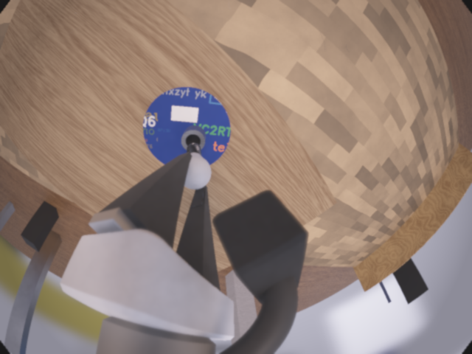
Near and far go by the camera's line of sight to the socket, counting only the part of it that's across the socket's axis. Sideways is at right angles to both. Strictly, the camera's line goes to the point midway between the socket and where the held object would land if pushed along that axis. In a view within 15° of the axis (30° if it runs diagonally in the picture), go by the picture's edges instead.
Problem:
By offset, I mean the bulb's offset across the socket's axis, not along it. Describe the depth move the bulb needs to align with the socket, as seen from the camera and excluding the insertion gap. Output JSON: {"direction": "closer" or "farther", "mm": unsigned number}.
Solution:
{"direction": "closer", "mm": 3}

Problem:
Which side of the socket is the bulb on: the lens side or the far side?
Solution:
the far side

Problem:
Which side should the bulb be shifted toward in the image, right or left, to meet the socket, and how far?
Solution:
Left, 2 mm

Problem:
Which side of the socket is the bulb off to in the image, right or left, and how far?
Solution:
Right, 2 mm

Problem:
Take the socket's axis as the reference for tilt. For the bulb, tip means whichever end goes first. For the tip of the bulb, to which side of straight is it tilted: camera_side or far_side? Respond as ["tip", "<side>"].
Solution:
["tip", "camera_side"]

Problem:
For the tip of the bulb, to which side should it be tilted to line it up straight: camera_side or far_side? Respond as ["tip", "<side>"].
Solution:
["tip", "far_side"]

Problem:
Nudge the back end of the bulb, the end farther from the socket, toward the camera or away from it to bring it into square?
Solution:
Toward the camera

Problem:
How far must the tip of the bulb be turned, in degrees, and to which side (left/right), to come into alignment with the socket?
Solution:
10 degrees, right
